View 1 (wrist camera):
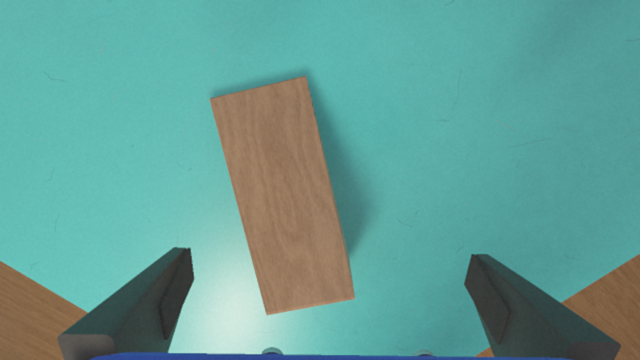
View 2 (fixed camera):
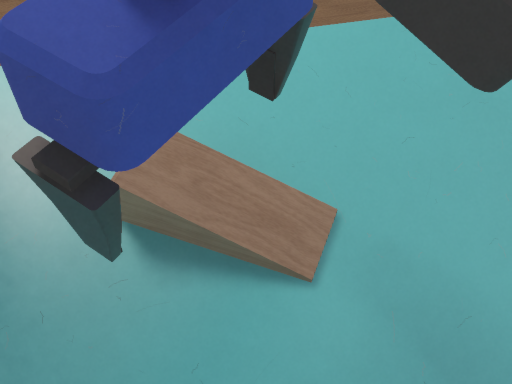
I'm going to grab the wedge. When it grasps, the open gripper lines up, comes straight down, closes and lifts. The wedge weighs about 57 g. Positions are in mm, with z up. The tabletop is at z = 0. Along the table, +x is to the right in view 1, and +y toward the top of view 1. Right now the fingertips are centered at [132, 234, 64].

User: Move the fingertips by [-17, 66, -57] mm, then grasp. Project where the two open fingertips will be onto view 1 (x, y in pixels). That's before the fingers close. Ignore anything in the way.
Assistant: [170, 64] and [406, 73]

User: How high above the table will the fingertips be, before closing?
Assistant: 7 mm

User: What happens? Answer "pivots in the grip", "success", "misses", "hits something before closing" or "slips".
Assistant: misses

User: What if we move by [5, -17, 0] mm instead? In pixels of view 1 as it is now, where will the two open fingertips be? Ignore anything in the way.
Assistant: [212, 298] and [473, 302]

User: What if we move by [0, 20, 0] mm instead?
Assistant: [185, 218] and [476, 225]
